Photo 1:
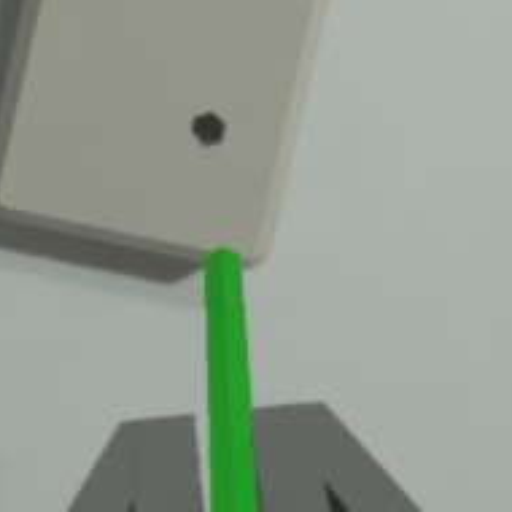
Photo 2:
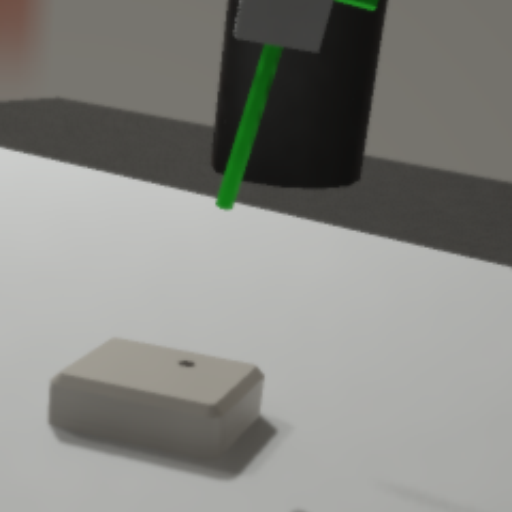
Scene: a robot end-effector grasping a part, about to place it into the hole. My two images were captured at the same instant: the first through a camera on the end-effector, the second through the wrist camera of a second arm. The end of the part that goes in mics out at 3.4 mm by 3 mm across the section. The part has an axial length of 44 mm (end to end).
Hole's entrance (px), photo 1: (207, 129)
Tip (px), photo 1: (223, 263)
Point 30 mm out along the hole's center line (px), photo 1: (230, 207)
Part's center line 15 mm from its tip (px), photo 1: (228, 368)
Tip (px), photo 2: (223, 207)
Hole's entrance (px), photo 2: (186, 363)
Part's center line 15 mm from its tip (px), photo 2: (247, 131)
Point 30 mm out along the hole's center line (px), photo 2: (202, 216)
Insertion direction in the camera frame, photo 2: [-0.06, 0.93, 0.36]
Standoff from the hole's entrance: 3.2 cm
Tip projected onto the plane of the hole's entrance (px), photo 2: (206, 367)
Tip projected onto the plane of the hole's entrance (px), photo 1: (200, 167)

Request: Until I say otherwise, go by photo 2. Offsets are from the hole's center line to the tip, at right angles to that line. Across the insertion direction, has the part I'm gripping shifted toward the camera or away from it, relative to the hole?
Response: It has shifted toward the camera.

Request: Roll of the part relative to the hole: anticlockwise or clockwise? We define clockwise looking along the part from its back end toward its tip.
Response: Anticlockwise

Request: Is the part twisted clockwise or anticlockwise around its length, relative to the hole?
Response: Anticlockwise

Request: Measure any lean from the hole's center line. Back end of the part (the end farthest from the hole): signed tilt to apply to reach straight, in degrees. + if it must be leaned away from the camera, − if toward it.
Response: 3.6°

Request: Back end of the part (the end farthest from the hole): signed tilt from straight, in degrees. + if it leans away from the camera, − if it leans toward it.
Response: -3.6°

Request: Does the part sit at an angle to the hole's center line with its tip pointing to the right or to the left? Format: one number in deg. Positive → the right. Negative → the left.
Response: -10.8

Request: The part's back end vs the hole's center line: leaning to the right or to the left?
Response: Right
